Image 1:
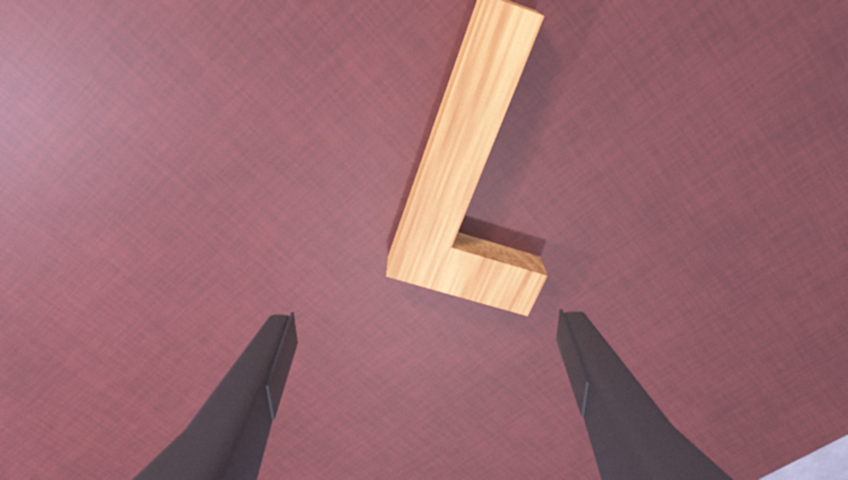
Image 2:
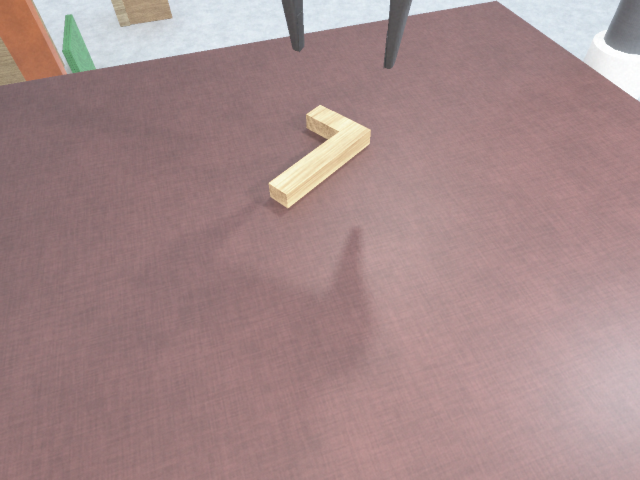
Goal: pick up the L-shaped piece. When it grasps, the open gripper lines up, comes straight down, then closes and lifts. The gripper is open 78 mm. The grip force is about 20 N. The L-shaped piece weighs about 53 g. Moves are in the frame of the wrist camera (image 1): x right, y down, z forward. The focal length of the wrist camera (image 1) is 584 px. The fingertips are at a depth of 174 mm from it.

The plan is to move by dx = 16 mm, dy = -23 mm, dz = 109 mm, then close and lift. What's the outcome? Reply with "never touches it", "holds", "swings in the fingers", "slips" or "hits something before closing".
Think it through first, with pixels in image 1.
Open fingertips: (377, 245) and (538, 243)
Their height above the table: 14 mm
Way in: clear.
The fingers overlap it by 5 mm from their tips.
Width at the pads: 28 mm
Once gripped, the pads press on it about 15° from head-on.
Weight: about 53 g
Center of mass: (465, 188), 32 mm horizontally from the middle of where it's gripped
The pads can hold that.
Answer: holds
